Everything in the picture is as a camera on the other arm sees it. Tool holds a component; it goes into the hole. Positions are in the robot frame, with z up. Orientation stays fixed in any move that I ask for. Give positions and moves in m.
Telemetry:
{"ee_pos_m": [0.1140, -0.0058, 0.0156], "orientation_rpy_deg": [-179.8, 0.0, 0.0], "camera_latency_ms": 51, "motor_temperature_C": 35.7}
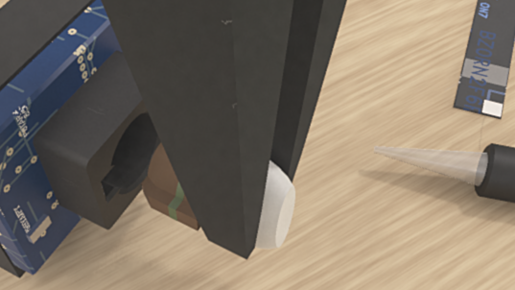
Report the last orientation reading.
[-179.8, 0.0, 0.0]
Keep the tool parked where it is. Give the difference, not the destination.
[0.0000, 0.0000, 0.0000]
